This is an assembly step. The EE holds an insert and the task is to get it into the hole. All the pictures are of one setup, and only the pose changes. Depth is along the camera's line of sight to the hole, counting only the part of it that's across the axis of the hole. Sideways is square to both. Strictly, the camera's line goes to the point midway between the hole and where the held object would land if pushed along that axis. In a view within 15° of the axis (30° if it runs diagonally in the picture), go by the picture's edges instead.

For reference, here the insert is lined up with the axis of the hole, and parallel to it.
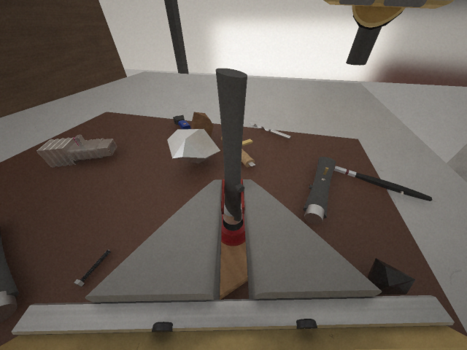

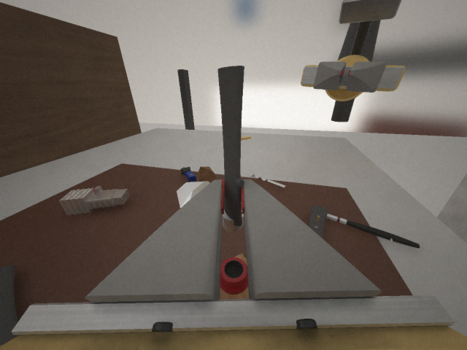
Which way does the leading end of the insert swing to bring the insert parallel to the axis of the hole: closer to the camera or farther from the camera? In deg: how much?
0 deg

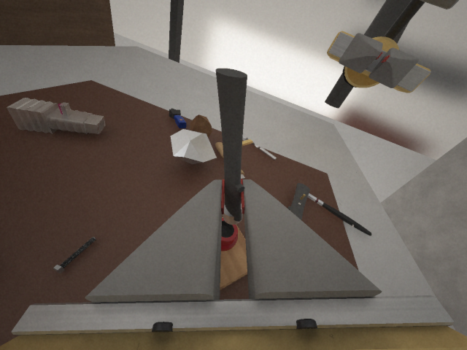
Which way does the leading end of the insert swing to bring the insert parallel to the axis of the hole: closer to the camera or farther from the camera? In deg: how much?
Closer, 7 deg

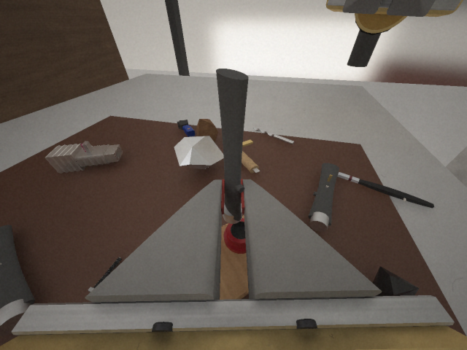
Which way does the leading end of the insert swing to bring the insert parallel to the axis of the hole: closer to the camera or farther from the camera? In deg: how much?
Closer, 1 deg

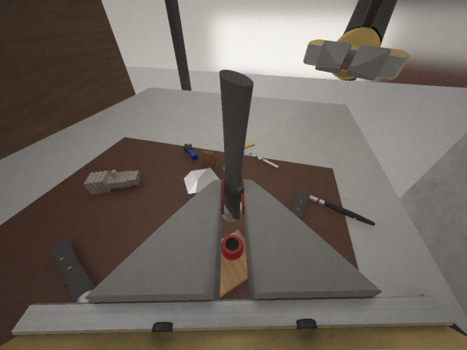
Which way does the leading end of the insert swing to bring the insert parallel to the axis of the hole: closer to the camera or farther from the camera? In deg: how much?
Closer, 4 deg

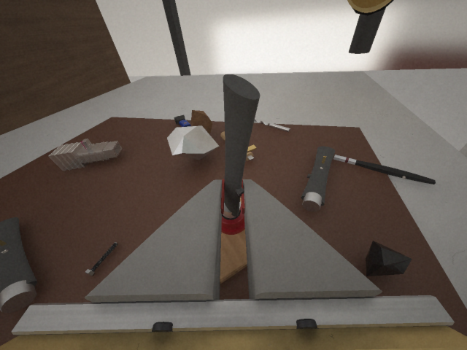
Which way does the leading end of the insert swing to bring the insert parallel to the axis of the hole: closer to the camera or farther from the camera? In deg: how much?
Closer, 12 deg

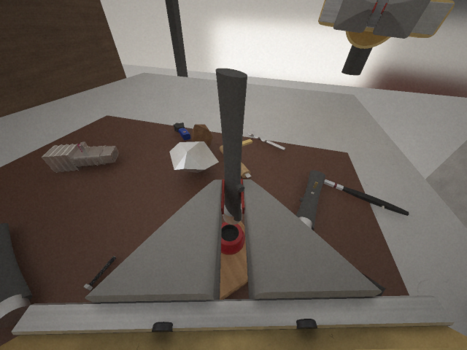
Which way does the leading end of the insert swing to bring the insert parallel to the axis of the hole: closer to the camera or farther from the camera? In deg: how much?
0 deg

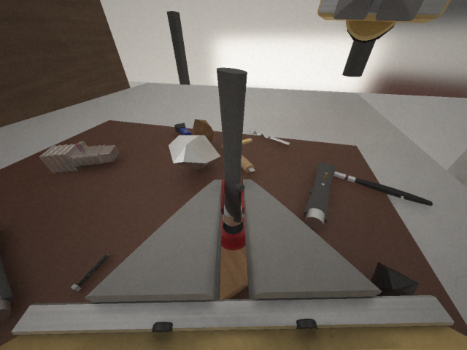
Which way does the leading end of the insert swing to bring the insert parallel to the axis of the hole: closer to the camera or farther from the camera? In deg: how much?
0 deg
